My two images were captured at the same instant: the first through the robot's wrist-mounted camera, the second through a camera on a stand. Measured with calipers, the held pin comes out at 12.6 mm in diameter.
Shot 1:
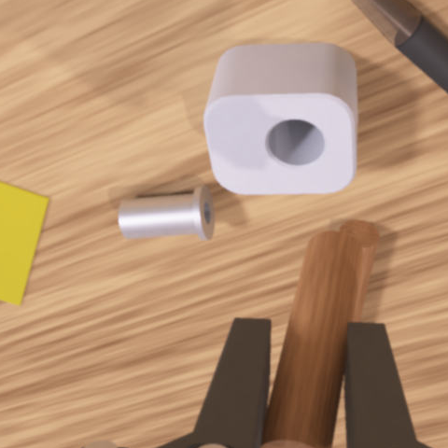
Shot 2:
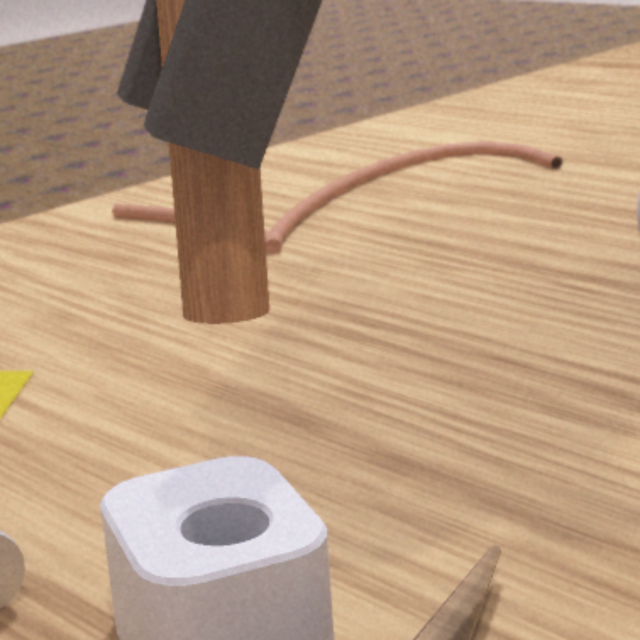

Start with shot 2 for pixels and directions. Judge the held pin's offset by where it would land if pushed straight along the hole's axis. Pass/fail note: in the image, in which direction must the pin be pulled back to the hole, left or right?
Left

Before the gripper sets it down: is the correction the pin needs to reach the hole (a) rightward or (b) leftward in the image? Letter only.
b

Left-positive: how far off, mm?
-3.2 mm

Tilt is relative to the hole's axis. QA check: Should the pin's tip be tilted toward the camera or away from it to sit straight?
The tip should be tilted 6° away from the camera.

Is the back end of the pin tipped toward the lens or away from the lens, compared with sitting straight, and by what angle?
Away from the lens, 6°

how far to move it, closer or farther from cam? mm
farther, 10.8 mm

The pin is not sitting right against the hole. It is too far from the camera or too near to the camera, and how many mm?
Too near to the camera, by 10.8 mm.
